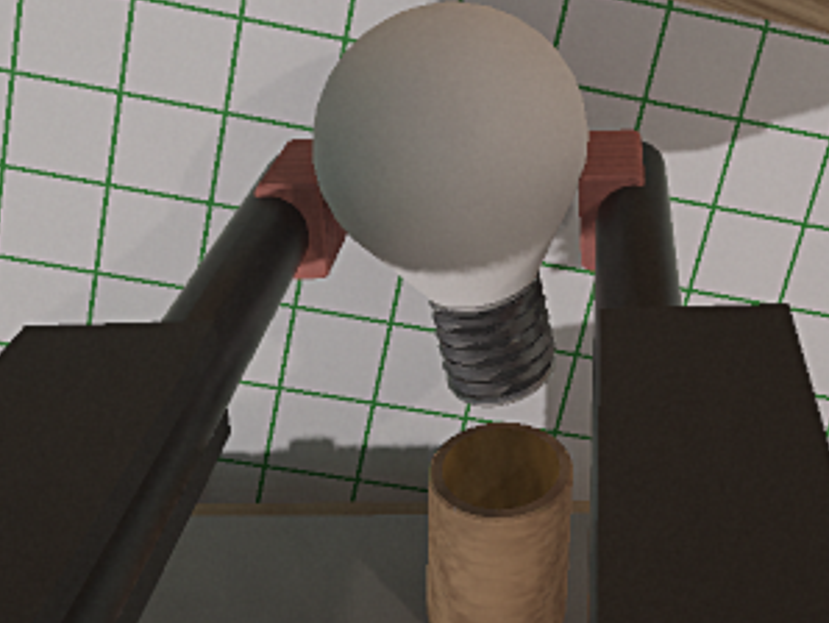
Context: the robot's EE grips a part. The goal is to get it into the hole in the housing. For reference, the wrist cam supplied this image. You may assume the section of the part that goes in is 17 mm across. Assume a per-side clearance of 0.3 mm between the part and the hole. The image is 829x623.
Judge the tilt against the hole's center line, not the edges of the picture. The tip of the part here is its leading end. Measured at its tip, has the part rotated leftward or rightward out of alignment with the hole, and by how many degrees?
Rightward, 12°
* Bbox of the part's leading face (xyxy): [452, 342, 553, 406]
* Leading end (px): [503, 373]
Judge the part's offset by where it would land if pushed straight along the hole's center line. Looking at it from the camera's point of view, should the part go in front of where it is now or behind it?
front
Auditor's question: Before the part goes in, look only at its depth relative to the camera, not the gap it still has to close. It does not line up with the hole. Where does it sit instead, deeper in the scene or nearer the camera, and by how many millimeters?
Deeper in the scene, 4.8 mm
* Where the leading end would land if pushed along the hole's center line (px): [501, 445]
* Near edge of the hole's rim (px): [500, 509]
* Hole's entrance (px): [501, 467]
